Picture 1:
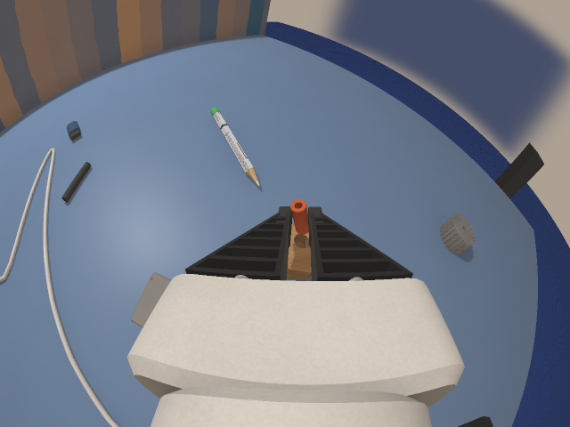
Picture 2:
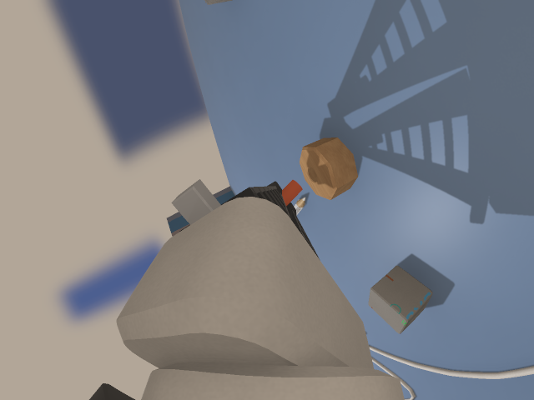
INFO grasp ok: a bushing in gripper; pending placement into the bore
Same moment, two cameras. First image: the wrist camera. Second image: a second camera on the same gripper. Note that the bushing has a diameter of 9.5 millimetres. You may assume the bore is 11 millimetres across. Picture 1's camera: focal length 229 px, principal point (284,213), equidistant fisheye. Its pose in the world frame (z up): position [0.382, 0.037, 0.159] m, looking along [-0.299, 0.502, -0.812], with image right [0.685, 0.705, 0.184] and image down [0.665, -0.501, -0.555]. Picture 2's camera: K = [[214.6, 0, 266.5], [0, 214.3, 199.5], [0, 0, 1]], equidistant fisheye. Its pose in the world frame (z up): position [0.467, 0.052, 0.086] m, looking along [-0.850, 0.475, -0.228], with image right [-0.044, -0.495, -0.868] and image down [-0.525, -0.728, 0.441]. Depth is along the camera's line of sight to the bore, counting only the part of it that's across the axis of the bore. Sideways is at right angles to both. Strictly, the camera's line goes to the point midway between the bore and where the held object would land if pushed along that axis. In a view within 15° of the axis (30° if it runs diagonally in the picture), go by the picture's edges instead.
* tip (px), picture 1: (302,228)
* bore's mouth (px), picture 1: (302,240)
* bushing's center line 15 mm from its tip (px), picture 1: (300,215)
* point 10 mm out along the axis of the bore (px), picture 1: (305,233)
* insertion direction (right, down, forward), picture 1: [-0.18, 0.55, 0.81]
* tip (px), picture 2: (297,184)
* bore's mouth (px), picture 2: (312,174)
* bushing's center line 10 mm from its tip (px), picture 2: (287,195)
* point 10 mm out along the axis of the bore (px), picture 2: (299,180)
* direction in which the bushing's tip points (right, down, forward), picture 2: [0.70, -0.71, 0.06]
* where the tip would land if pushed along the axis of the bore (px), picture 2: (311,177)
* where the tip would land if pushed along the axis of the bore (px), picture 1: (298,236)
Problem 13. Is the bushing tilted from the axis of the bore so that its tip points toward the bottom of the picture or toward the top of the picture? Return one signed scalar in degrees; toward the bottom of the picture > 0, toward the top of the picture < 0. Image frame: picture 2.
-18
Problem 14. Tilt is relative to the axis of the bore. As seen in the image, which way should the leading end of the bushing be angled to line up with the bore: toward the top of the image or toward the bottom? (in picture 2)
bottom
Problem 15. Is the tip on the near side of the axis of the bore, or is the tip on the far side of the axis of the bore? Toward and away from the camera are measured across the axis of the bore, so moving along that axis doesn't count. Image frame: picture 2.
far side
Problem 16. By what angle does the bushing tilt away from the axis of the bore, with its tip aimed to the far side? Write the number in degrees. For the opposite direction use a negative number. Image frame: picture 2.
-9
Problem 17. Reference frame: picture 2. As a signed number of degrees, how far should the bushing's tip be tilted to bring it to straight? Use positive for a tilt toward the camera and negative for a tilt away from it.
-9°
